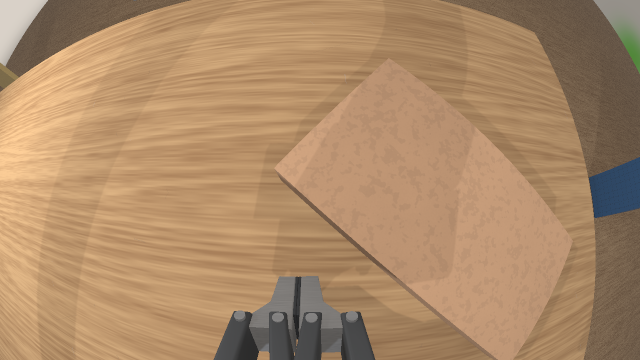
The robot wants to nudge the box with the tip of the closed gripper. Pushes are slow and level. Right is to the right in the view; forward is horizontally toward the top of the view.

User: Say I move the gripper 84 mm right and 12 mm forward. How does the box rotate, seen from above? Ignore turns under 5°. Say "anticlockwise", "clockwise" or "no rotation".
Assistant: anticlockwise

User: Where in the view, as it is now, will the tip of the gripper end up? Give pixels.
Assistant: (460, 258)

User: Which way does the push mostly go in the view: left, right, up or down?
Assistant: right

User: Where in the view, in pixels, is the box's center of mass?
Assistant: (457, 218)

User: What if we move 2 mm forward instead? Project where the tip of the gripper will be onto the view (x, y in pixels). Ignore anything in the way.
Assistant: (300, 287)

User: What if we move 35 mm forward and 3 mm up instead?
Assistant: (299, 218)
